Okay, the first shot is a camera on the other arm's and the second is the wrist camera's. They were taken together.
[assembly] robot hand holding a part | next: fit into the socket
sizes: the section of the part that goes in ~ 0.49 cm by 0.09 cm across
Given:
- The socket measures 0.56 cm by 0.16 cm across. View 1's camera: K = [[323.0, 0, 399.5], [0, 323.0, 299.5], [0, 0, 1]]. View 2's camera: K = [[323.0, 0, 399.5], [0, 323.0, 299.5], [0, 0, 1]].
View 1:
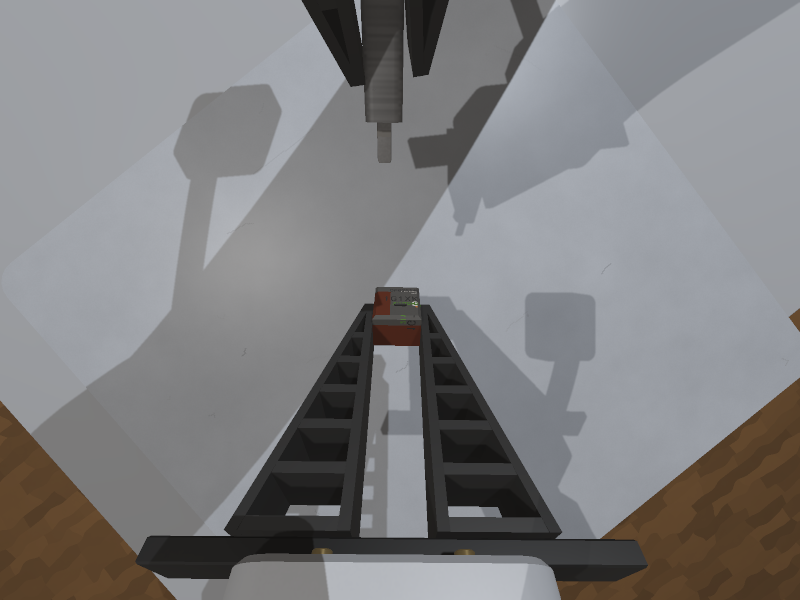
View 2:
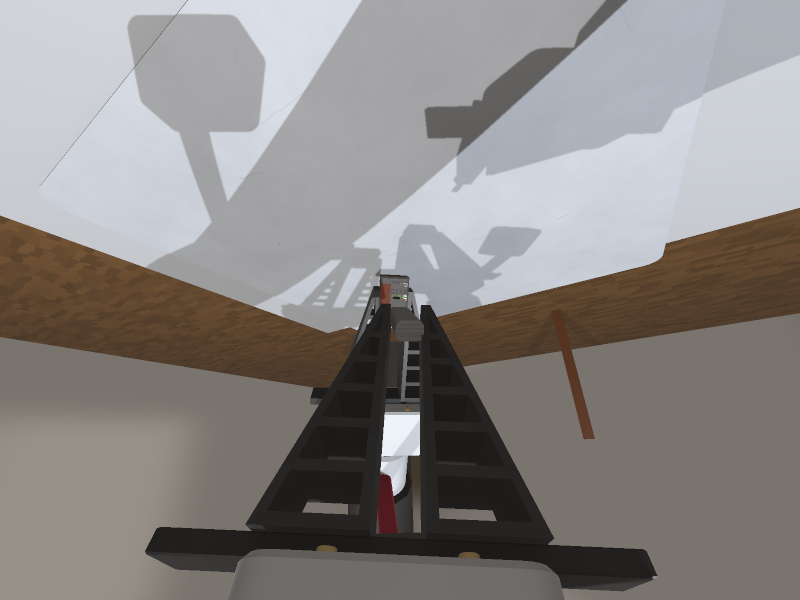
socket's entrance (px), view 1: (400, 304)
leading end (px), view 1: (384, 162)
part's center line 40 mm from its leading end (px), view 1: (382, 17)
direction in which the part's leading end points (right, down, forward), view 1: [-0.01, 0.83, 0.55]
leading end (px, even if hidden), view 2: (396, 311)
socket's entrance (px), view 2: (396, 297)
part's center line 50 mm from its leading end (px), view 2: (408, 329)
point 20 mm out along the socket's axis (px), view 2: (399, 302)
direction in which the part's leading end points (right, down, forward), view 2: [-0.12, -0.13, 0.99]
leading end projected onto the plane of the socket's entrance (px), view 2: (387, 295)
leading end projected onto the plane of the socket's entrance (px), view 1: (386, 303)
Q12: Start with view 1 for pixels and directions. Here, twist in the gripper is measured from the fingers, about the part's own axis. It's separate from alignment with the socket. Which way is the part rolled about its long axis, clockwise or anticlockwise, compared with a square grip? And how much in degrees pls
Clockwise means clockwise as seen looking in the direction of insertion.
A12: Can't tell exactly from this view: somewhere between 19° clockwise and 16° anticlockwise. I'd look again from closer, or from another side.
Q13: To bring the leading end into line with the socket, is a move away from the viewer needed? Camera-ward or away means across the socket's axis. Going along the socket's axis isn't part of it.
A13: no
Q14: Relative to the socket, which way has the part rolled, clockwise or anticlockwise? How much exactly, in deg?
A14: Hard to tell from this view: somewhere between 15° clockwise and 20° anticlockwise. I'd look again from closer, or from another side.
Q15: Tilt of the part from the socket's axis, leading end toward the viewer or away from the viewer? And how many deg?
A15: toward, 2°
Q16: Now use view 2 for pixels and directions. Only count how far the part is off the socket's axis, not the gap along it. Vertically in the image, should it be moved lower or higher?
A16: Lower
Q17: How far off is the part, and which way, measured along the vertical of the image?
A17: 2 mm toward the top
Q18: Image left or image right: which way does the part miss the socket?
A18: Image left
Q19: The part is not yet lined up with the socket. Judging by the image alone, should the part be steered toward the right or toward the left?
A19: Toward the right
